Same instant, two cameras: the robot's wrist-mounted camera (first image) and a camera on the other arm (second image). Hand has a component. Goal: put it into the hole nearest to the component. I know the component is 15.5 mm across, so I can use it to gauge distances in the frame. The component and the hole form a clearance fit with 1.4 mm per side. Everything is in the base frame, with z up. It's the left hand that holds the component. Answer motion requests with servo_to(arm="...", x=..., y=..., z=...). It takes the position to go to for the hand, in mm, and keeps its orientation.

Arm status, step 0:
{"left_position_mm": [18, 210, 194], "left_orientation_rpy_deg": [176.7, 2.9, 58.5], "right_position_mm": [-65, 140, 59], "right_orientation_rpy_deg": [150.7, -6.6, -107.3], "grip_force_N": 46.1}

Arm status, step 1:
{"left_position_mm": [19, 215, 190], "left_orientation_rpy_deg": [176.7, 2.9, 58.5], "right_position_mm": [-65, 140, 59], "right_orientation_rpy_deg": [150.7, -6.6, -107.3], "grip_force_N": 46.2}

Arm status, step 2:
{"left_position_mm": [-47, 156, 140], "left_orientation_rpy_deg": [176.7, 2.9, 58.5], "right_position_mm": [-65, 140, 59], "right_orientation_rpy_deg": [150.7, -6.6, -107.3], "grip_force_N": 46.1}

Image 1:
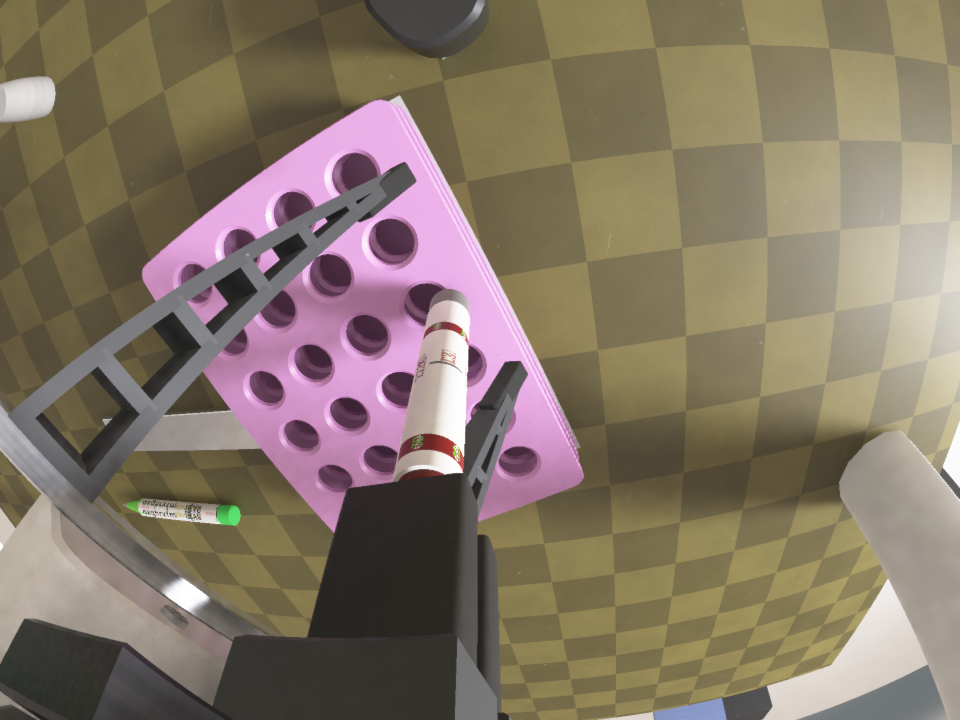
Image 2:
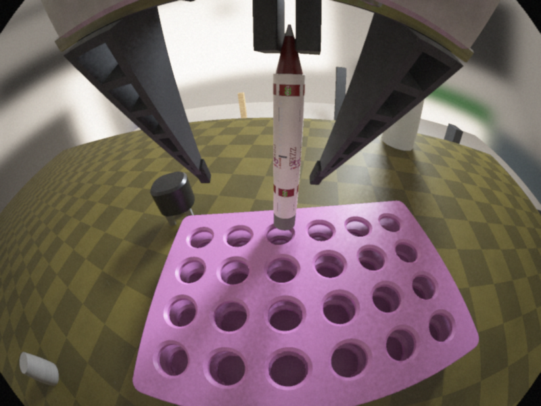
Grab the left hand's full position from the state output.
[-47, 156, 140]
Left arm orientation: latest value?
[176.7, 2.9, 58.5]
